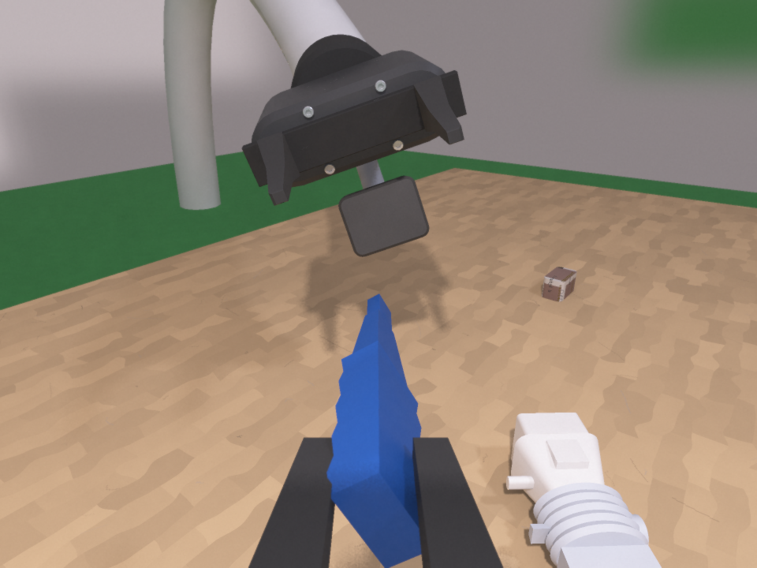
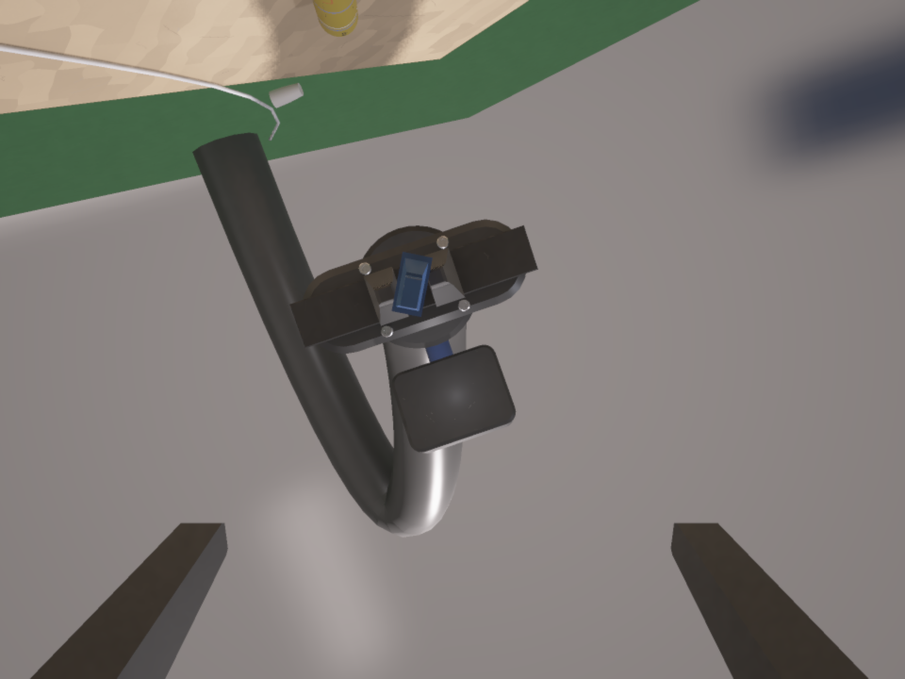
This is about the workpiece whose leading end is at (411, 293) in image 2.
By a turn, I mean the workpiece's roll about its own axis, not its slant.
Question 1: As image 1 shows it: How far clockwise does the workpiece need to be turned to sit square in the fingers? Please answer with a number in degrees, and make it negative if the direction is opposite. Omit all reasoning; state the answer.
30

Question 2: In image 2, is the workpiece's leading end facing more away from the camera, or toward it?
toward

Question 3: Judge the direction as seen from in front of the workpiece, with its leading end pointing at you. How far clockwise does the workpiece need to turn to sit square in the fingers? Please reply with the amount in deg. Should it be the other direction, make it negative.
-30

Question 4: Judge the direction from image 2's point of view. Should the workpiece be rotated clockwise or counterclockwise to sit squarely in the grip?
counterclockwise
